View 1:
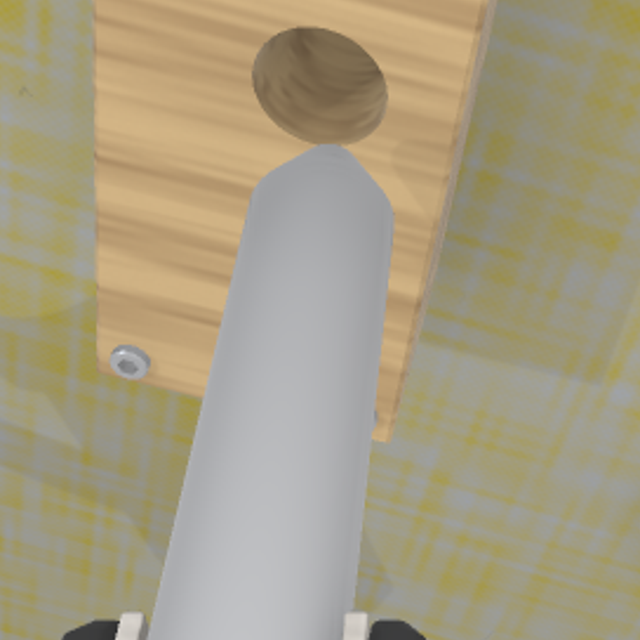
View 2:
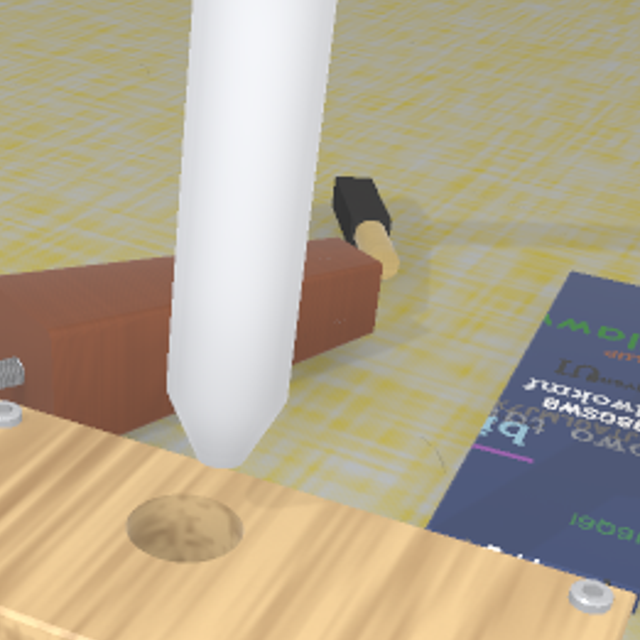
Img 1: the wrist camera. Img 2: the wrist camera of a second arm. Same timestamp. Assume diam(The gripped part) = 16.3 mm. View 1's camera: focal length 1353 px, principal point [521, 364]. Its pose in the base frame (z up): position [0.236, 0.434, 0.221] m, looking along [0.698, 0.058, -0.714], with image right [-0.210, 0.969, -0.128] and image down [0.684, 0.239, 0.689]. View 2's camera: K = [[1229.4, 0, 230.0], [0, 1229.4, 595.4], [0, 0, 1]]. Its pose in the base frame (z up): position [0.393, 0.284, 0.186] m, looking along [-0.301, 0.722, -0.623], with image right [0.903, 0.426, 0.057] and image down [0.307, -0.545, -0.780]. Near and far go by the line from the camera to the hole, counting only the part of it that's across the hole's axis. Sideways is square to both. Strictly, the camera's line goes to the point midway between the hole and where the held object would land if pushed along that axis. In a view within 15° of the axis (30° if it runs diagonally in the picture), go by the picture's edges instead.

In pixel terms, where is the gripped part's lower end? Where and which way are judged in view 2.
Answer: [220, 458]
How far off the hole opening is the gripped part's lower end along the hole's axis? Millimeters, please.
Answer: 10 mm
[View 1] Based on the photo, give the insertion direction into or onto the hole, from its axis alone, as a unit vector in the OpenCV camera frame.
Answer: [0.13, -0.69, 0.71]
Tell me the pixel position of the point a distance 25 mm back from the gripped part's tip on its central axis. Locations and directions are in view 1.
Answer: [306, 310]
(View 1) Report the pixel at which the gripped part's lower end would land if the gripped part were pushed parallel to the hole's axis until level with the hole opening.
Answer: [349, 117]
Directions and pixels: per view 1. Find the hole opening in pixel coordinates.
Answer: [319, 88]
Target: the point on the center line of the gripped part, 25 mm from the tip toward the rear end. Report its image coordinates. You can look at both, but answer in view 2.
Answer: [237, 279]
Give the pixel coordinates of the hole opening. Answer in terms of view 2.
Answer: [184, 527]
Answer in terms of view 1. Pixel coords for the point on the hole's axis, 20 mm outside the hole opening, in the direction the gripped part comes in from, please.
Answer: [277, 187]
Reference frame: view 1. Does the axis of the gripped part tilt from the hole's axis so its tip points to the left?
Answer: yes
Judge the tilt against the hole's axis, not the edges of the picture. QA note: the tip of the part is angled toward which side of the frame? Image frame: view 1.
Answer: Left
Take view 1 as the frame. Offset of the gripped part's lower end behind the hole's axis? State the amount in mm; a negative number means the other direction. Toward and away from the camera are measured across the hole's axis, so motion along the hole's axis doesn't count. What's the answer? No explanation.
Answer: 2
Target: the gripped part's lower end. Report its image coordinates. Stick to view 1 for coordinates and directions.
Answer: [330, 166]
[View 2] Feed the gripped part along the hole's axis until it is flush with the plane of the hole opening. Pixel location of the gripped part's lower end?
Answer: [216, 519]
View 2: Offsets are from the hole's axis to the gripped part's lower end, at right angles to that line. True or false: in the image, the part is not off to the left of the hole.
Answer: True
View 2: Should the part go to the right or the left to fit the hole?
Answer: It should go to the left.
